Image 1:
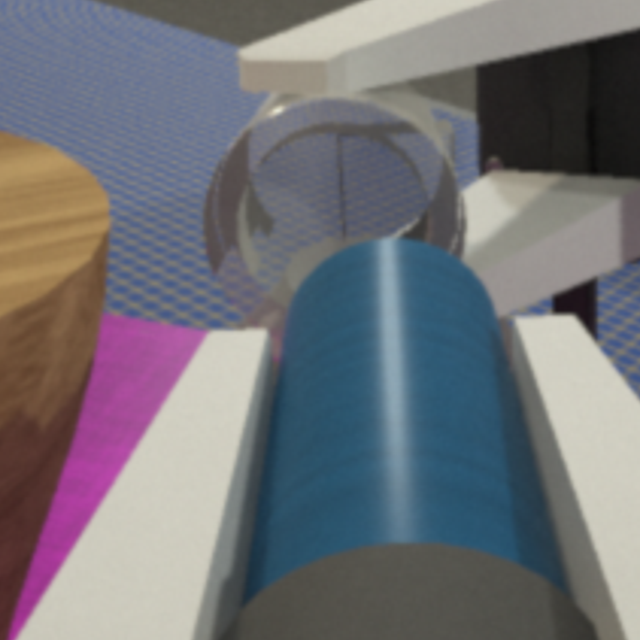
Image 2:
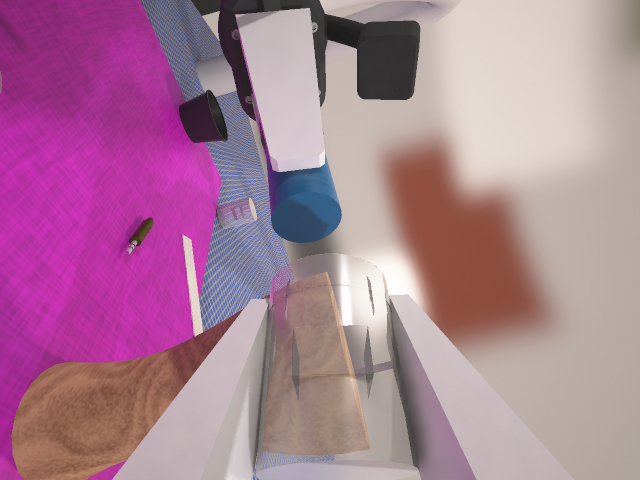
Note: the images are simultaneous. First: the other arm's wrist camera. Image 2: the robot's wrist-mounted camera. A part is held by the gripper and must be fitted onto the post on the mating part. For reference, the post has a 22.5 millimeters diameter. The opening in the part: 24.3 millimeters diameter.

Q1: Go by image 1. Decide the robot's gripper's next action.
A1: Tilt the part's tail end 7° nearer to the camera, pivoting on its leading end. Shift the part 0.66 cm to the right and 0.26 cm further from the camera. Then guide it straight on.
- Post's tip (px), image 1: (391, 336)
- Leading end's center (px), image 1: (334, 228)
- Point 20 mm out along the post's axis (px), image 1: (387, 257)
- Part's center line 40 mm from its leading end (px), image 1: (344, 163)
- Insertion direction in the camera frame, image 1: [0.00, 0.35, -0.94]
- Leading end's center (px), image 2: (328, 289)
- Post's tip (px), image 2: (306, 219)
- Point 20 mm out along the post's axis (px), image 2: (315, 269)
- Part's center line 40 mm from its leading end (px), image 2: (335, 449)
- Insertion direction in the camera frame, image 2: [-0.15, -0.74, 0.66]
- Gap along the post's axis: 2.29 cm
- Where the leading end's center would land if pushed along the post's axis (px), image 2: (317, 231)
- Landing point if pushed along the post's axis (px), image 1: (328, 313)

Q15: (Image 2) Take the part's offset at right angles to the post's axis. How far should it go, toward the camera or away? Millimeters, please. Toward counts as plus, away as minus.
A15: +6.6 mm

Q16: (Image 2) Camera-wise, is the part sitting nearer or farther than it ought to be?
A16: farther
